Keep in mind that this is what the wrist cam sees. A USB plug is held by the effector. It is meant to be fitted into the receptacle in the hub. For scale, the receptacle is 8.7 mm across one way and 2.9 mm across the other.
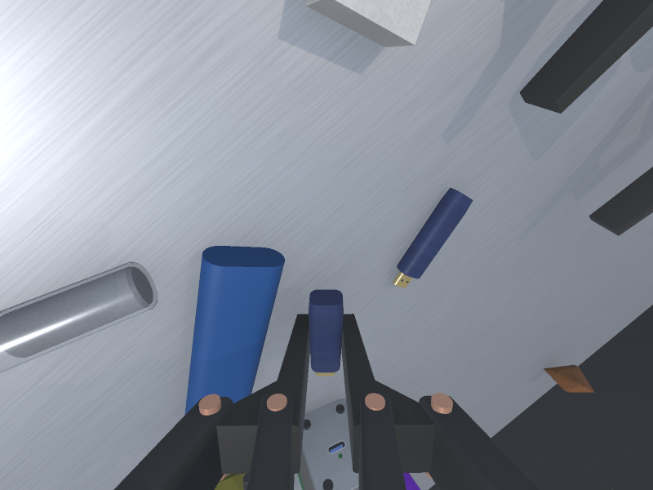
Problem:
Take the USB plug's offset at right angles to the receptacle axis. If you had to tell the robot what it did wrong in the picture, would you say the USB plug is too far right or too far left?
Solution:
I'd say it's too far left.
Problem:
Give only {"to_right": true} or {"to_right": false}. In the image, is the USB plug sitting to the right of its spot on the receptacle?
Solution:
{"to_right": false}
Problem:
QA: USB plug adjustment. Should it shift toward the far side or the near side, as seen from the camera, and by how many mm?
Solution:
Near side, 7.1 mm
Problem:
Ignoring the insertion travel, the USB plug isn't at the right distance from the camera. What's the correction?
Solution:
Bring it closer to the camera.
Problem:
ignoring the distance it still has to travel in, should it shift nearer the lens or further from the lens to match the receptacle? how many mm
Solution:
nearer the lens, 7.1 mm
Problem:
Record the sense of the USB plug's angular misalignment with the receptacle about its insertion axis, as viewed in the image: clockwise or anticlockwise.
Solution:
clockwise
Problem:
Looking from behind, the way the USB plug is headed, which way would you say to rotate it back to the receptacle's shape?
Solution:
Counterclockwise.
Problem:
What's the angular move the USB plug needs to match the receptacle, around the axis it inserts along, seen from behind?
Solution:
23.3 degrees counterclockwise
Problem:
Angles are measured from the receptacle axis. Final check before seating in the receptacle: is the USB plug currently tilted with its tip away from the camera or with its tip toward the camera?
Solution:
It is tilted with its tip 3.5° away from the camera.
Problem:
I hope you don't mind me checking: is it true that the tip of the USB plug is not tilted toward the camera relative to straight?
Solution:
Yes
